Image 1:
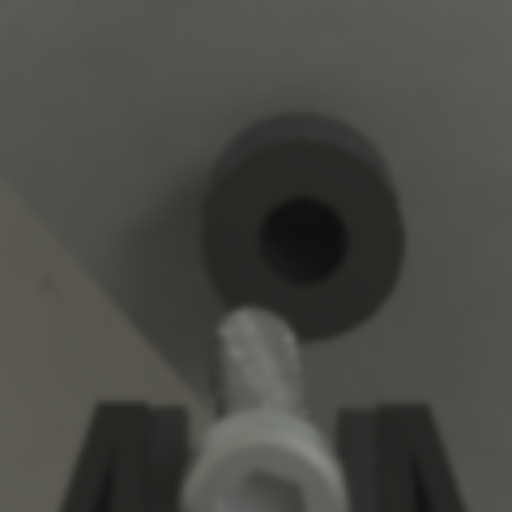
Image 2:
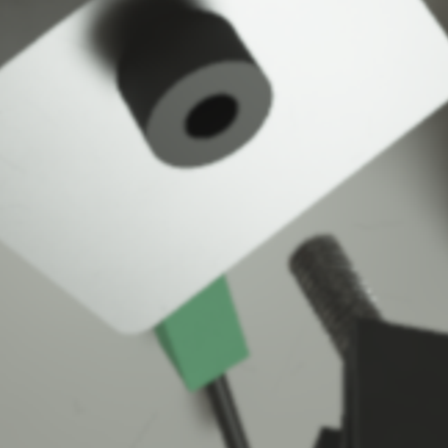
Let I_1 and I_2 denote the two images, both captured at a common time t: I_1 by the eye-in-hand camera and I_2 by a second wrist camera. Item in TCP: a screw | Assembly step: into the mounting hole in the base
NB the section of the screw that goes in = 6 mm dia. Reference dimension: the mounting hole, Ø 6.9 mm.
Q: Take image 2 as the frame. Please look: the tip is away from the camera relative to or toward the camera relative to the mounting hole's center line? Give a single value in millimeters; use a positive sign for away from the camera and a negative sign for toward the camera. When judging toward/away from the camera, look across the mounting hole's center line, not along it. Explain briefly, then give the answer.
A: Image 2: tip at (311, 252), mounting hole at (211, 116)
Image 1: tip at (252, 351), mounting hole at (303, 241)
Let g be the gap along the axis, d the offset away from image 2's camera, and s the offset to the right in image 2
s ≈ 1.5 mm
In image 2 it looks 17.0 mm out along the axis: 0.76 g + 0.65 d = 17.0
In image 1 it looks -3.9 mm across the axis (right is positive): 0.87 d - 0.5 s = -3.9
Solving: g = 25.5 mm, d = -3.6 mm
So: -3.6
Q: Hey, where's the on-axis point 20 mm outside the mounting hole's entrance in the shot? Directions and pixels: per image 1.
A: (308, 316)
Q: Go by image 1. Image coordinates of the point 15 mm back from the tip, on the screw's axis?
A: (257, 425)
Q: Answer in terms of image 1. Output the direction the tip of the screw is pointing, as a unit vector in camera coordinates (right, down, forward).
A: [0.01, -0.01, 1.00]
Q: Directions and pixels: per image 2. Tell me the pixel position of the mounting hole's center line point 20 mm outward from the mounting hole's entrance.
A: (287, 240)
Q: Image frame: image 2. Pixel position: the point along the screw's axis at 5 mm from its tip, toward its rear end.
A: (333, 289)
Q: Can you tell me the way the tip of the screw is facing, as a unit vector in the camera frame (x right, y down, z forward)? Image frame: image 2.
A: [-0.44, -0.56, 0.70]
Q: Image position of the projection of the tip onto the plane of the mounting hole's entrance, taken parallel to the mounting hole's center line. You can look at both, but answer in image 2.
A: (212, 91)
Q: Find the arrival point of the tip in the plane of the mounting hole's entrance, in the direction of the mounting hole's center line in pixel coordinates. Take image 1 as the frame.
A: (253, 250)
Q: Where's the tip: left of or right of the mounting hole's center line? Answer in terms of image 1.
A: left
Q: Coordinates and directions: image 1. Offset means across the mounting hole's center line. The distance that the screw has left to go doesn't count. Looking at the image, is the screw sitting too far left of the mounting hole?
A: Yes
